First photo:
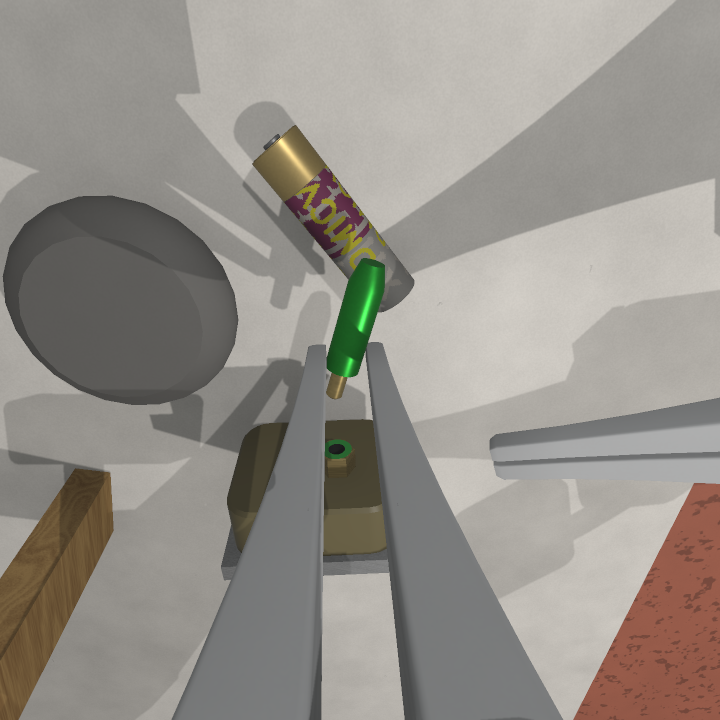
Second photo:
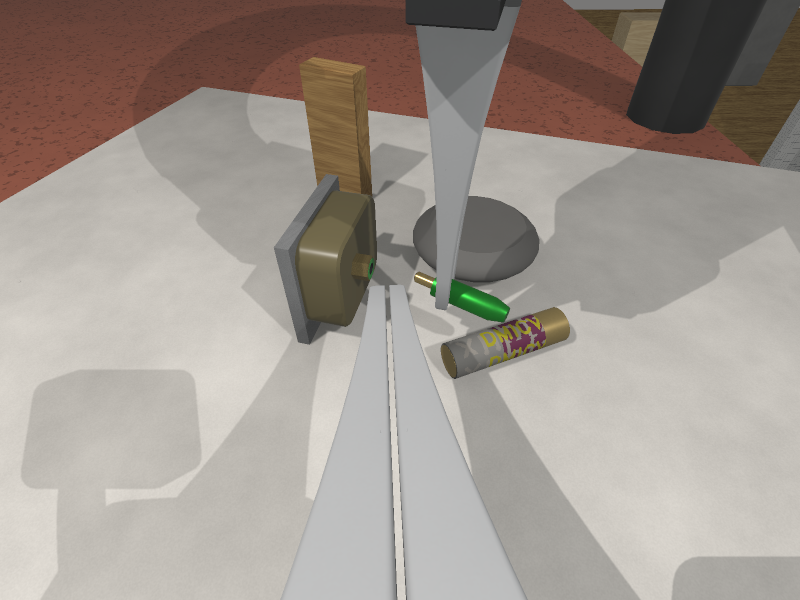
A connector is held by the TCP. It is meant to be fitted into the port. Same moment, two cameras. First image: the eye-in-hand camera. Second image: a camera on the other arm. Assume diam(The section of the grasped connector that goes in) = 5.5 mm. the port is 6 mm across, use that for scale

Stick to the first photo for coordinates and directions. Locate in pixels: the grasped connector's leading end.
(333, 396)
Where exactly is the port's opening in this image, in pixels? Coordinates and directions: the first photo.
(336, 449)
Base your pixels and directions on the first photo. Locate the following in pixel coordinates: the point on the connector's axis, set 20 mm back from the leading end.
(349, 343)
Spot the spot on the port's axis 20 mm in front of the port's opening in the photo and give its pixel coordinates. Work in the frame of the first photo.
(333, 402)
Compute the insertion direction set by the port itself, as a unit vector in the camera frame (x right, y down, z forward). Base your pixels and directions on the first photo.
[0.03, 0.87, 0.49]
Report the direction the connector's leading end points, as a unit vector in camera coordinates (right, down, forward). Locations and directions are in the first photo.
[-0.27, 0.86, 0.44]
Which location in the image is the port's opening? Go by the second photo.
(371, 268)
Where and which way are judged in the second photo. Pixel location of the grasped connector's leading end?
(415, 276)
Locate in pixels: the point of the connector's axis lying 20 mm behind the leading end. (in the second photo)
(452, 292)
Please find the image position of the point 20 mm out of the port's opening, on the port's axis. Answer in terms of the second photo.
(410, 275)
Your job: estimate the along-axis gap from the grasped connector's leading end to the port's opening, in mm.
22.5
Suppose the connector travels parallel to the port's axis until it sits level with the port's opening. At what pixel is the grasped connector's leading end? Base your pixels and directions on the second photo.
(371, 268)
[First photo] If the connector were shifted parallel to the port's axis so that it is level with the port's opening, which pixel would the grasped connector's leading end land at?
(336, 448)
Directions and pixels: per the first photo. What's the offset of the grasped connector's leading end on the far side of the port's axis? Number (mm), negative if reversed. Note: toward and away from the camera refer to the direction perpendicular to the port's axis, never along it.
0.1
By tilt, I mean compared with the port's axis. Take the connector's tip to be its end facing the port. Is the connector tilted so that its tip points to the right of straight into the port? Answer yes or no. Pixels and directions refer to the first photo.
no
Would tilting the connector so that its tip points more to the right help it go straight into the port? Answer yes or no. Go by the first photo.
yes
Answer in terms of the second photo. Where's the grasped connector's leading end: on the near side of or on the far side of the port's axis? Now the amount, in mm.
0.1 mm to the far side
